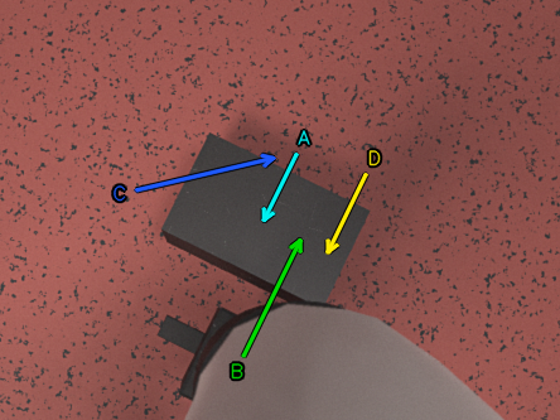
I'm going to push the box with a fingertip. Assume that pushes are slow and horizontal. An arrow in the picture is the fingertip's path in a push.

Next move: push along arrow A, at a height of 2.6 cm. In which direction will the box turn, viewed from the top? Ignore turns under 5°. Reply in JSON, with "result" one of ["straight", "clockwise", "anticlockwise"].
{"result": "straight"}
